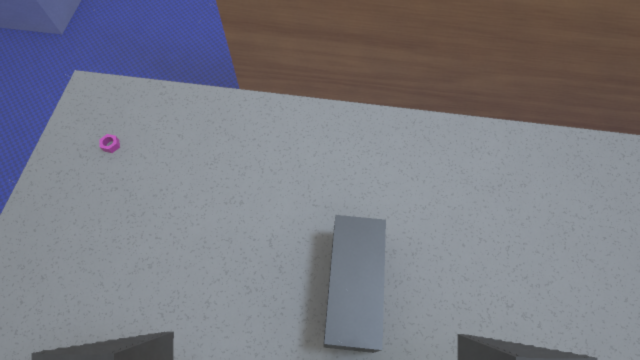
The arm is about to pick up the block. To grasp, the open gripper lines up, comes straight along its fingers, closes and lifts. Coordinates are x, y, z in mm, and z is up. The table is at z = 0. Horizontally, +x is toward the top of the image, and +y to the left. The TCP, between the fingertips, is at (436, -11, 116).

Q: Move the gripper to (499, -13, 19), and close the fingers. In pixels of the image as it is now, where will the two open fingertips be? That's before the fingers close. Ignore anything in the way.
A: (239, 256) and (399, 257)

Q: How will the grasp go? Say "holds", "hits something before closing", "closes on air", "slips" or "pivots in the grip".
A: holds
